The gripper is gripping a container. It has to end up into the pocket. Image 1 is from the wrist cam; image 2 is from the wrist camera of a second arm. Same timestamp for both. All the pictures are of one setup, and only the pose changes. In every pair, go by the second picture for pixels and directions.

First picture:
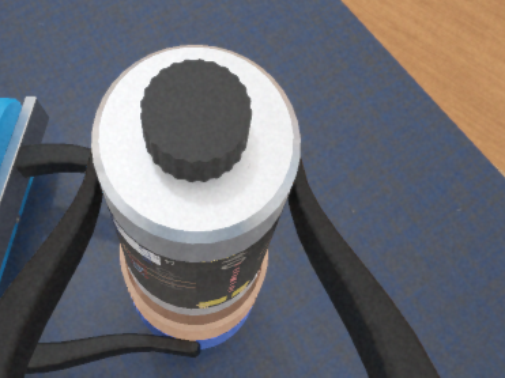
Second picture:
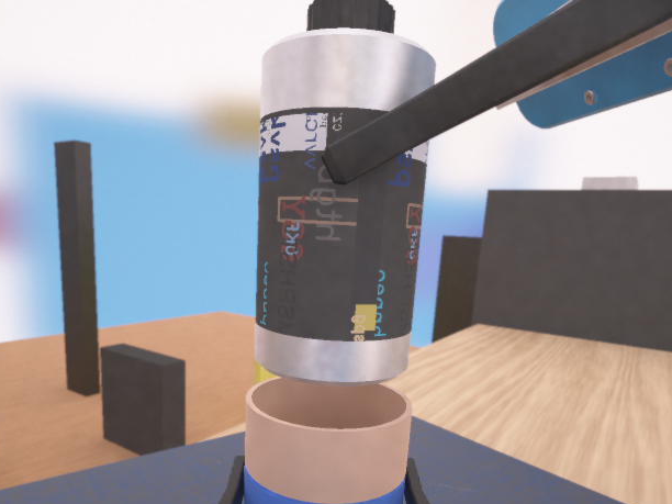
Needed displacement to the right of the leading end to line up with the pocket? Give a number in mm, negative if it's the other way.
0.0
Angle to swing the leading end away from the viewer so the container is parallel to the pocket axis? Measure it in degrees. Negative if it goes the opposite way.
0
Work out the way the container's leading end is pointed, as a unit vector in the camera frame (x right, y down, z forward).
[-0.05, 0.97, 0.22]

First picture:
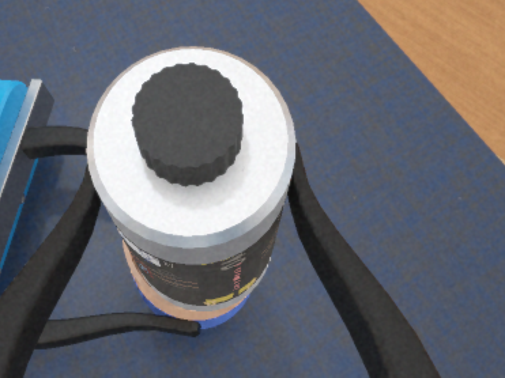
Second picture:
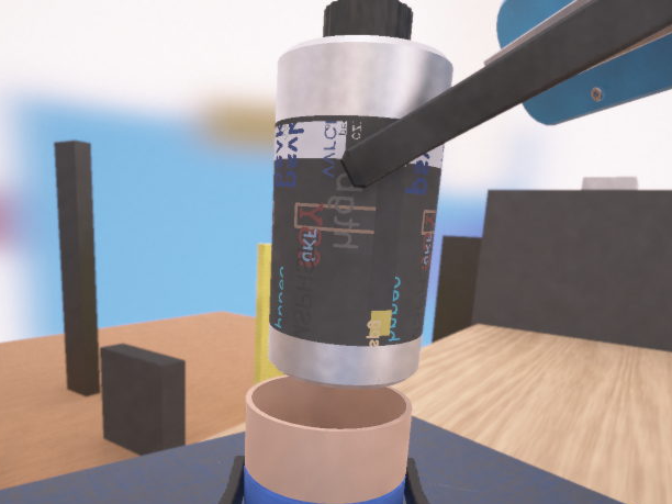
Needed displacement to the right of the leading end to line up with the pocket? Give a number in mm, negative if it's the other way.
-3.8
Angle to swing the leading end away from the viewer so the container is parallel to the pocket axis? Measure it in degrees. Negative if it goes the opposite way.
-3
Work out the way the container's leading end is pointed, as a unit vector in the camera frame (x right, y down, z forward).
[-0.05, 0.96, 0.27]

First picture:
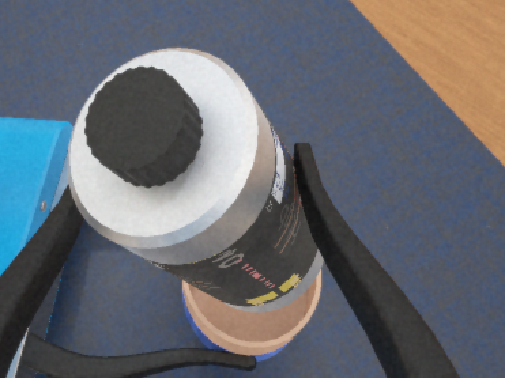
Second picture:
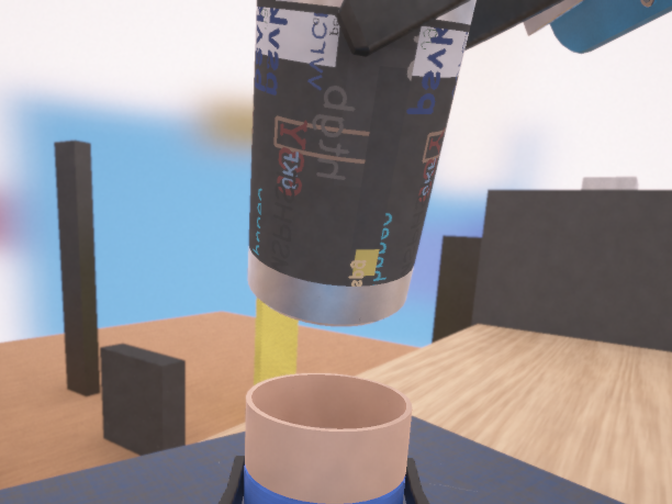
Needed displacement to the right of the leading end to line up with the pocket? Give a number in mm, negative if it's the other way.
2.6
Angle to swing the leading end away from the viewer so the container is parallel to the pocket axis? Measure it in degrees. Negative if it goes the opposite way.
-20
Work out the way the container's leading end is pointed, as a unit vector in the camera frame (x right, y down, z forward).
[-0.10, 0.84, 0.54]

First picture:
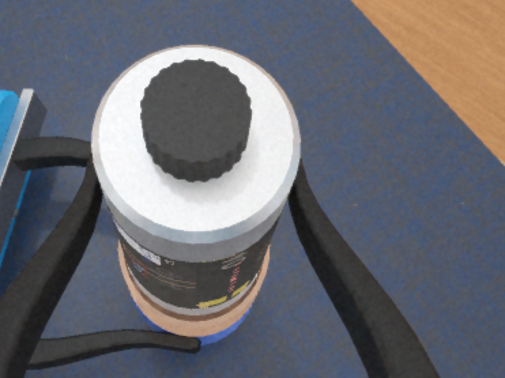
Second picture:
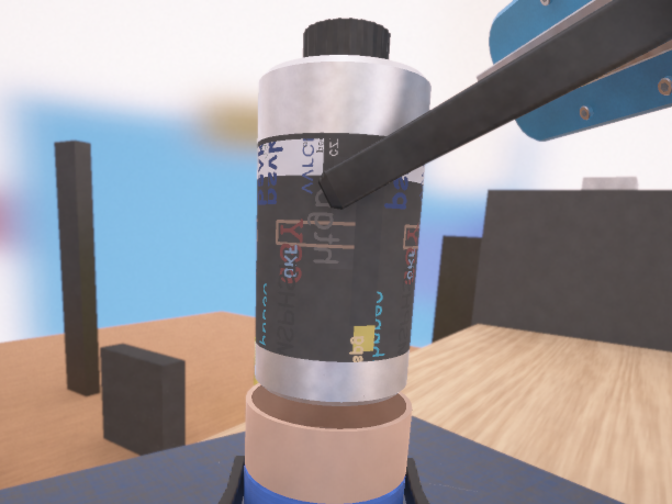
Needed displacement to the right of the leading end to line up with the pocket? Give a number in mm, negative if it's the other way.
-0.2
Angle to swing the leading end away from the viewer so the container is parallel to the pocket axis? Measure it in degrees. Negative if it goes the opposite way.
0
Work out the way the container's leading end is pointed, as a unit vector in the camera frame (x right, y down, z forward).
[-0.04, 0.97, 0.22]

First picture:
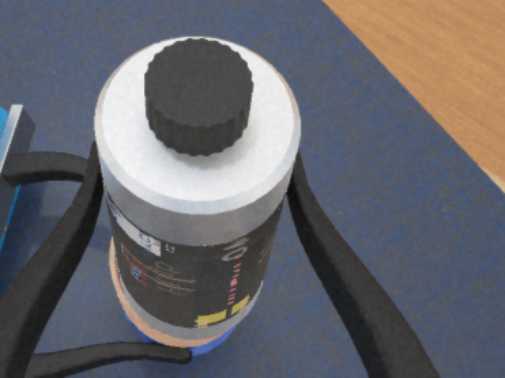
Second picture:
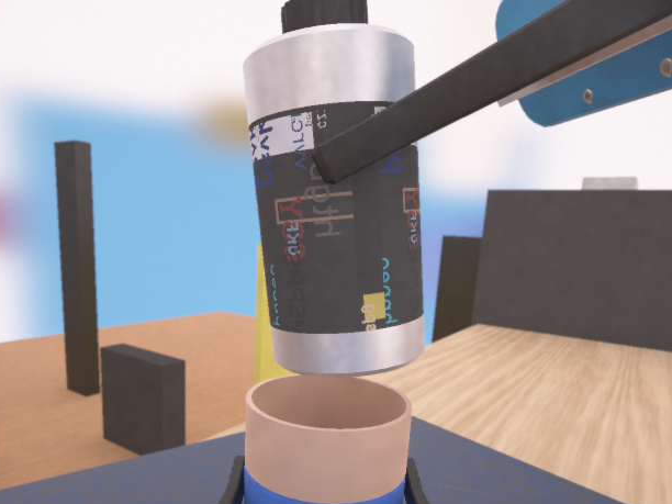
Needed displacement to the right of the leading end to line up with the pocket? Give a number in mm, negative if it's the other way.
-5.7
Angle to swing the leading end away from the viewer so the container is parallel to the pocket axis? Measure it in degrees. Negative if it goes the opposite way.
-1
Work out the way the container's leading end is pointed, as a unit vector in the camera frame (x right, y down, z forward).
[0.09, 0.97, 0.23]

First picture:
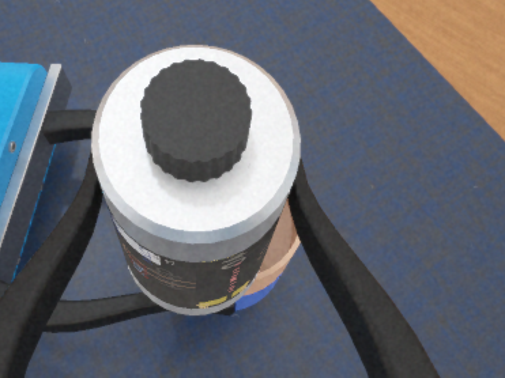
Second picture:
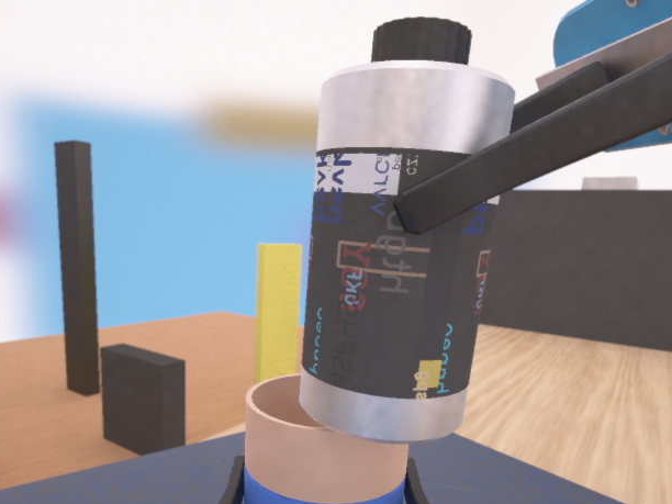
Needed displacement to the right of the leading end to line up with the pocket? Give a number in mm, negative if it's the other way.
-16.2
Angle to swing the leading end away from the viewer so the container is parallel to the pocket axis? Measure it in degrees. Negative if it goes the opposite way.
-2
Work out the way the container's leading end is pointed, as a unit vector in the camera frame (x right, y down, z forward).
[-0.07, 0.97, 0.25]
